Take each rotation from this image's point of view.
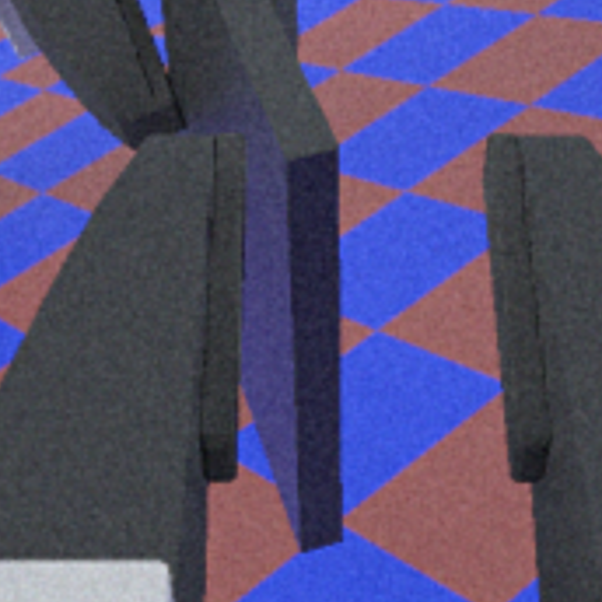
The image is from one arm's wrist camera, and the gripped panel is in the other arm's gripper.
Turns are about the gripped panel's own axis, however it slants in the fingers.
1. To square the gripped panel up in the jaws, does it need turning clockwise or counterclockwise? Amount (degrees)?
14.4° counterclockwise
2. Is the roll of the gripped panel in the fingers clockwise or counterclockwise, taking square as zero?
Clockwise
